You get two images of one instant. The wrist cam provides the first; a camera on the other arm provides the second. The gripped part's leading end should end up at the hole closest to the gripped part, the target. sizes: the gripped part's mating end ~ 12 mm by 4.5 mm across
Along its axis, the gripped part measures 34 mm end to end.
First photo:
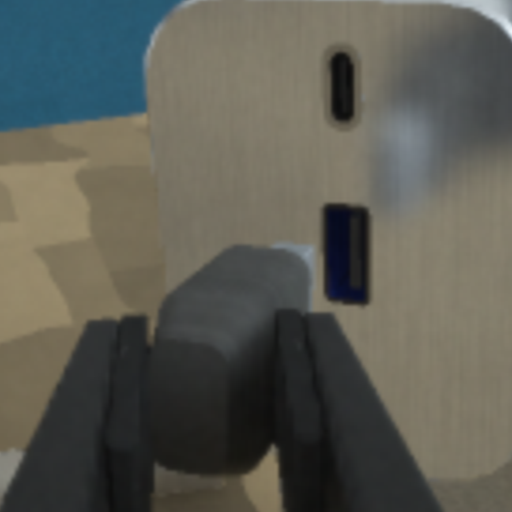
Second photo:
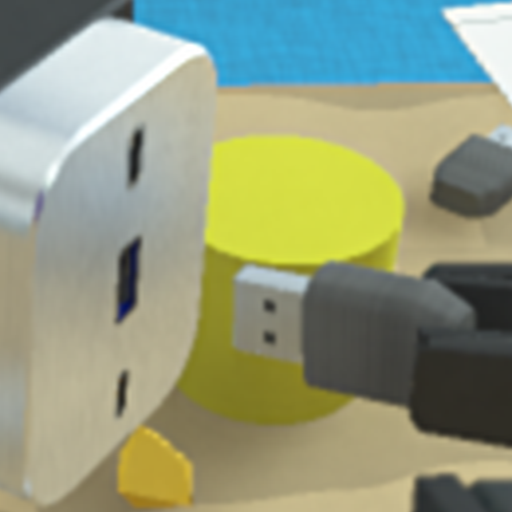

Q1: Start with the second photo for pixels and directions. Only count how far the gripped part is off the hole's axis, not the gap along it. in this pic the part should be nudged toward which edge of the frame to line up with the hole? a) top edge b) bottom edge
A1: b
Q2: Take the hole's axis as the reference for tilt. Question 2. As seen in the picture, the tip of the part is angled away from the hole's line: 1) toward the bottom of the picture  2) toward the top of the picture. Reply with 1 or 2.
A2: 1
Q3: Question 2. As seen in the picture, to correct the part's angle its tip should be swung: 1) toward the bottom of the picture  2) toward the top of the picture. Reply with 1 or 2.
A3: 2
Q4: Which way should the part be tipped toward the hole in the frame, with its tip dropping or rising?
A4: rising
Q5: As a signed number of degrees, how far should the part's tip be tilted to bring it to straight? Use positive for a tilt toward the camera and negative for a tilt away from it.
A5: +2°
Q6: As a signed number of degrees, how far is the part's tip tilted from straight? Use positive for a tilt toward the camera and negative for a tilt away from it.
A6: -2°
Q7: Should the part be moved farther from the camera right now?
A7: Yes
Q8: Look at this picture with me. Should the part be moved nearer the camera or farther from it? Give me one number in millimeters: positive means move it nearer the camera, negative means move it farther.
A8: -2.1 mm
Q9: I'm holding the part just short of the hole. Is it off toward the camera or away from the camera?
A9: It's off toward the camera.
